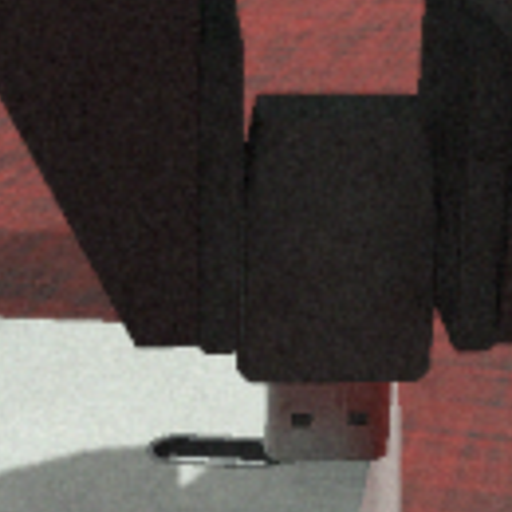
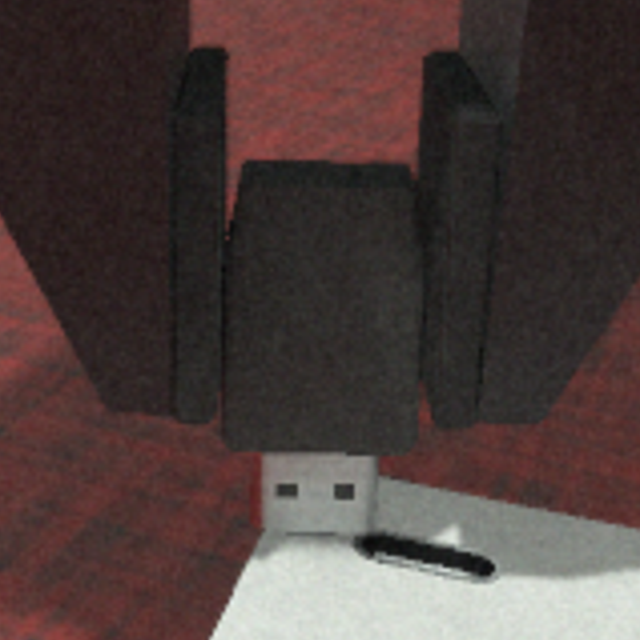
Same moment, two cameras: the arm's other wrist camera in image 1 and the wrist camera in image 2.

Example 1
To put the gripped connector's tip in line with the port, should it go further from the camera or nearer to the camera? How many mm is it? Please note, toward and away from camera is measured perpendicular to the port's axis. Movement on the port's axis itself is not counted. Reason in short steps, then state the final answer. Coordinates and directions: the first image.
The first image: lower end at (326, 453), port at (215, 451)
The second image: lower end at (312, 525), port at (426, 556)
Let g be the gap along the axis, d the offset away from the first image's camera, and s the offset to the right in the first image
s ≈ 7.4 mm
In the first image it looks -0.7 mm out along the axis: 0.86 g + 0.52 d - 0.02 s = -0.7
In the second image it looks 0.6 mm out along the axis: 0.84 g - 0.53 d - 0.08 s = 0.6
Solving: g = 0.4 mm, d = -1.7 mm
=> further, 1.7 mm

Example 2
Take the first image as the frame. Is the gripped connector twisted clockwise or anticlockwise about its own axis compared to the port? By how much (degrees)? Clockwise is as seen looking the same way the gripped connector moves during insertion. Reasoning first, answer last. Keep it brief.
Across its lower end, its midline runs from (265, 454) to (387, 452)
Matched to the port, that would run from (266, 446) to (387, 460)
So it's rolled about 14° anticlockwise
=> anticlockwise, 14°
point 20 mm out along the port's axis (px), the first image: (196, 174)
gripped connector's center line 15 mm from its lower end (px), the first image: (334, 246)
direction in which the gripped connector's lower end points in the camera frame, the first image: [-0.02, 0.93, 0.37]
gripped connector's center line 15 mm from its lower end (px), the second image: (321, 316)
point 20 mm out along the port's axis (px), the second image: (471, 270)
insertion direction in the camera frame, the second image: [-0.08, 0.92, 0.38]
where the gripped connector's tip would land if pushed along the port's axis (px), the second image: (312, 530)
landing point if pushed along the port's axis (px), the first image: (326, 458)
